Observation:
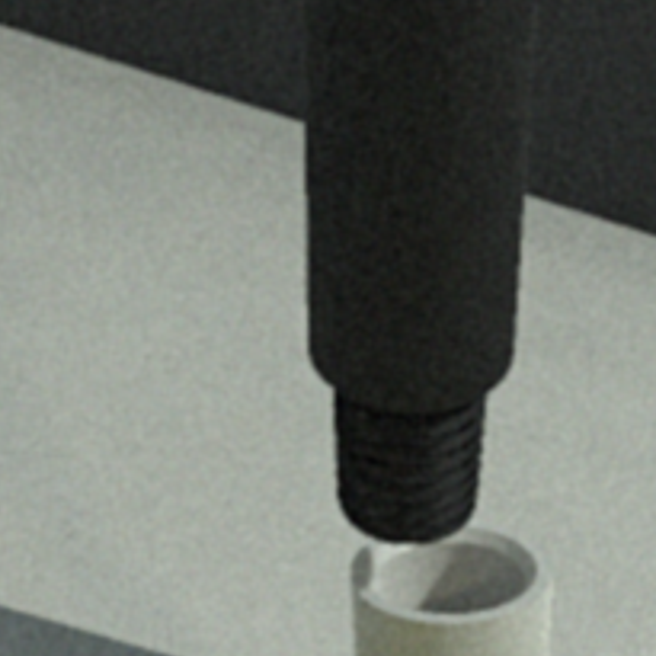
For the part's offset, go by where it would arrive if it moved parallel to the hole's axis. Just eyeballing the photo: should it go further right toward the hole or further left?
It should go further right.

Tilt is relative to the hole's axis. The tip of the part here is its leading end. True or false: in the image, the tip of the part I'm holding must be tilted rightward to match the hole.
True

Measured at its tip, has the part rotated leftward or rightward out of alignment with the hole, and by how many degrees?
Leftward, 2.2°

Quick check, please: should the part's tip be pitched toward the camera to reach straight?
Yes

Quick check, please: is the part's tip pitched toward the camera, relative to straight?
No

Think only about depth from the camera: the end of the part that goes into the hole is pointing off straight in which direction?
Away from the camera
